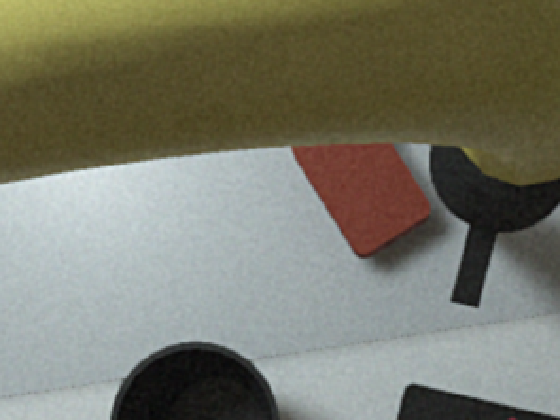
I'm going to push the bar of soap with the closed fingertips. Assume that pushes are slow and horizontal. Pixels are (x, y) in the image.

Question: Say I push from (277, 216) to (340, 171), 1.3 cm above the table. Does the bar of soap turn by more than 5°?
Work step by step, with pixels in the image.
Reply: In the image, it goes mostly right.
The center of mass is at (361, 181).
The push's line passes above the center of mass.
Pushing right, above the center of mass, turns it clockwise.
Answer: Yes
